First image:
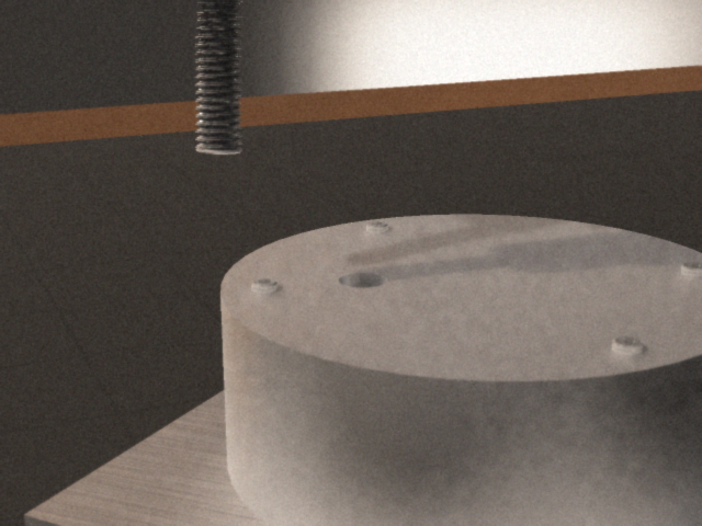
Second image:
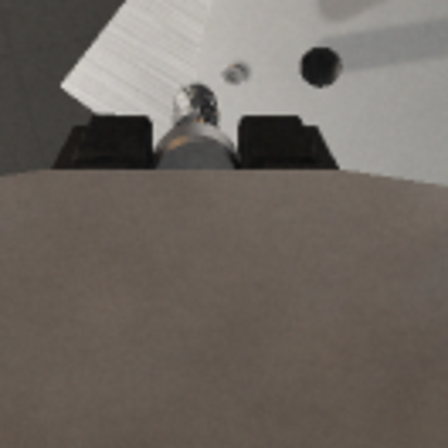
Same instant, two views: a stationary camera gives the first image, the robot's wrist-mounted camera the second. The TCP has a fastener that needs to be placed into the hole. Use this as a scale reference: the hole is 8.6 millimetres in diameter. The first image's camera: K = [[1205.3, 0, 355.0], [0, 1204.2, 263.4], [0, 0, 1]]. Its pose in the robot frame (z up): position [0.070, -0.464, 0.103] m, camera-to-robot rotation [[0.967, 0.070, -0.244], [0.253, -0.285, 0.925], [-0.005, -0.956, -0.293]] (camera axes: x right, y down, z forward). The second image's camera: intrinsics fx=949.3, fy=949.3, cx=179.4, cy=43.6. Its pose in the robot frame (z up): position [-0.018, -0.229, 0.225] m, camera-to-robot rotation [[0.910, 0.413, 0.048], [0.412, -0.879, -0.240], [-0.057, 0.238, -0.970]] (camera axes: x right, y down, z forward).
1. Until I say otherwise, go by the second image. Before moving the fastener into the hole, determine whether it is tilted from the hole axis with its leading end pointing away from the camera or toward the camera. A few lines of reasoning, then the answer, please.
If it were straight, the fastener would be seen about 18° from end-on
It's seen about 13° from end-on
Its back end leans 18 - 13 = 5° toward the camera, so its leading end points away from the camera
Answer: away
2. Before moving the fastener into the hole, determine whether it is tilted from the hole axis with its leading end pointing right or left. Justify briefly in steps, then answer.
Leading end at (195, 103)
30 mm back along its center line: (195, 148)
If it were straight, that would be at (186, 164)
The difference has a component of 10.0 px right
At about 6.68 px/mm, that's 10.0 / 6.68 = 1.5 mm
Its back end leans asin(1.5 / 30) = 3° that way, so its leading end points left
Answer: left
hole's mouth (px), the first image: (363, 280)
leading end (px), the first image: (219, 151)
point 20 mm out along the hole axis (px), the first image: (362, 169)
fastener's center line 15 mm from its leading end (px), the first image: (219, 61)
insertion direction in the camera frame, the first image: [0.00, 0.96, 0.29]
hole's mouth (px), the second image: (320, 67)
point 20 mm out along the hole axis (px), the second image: (330, 95)
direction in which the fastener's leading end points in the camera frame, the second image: [0.02, -0.16, 0.99]
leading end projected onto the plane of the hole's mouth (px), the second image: (200, 68)
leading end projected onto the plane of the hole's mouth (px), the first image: (224, 289)
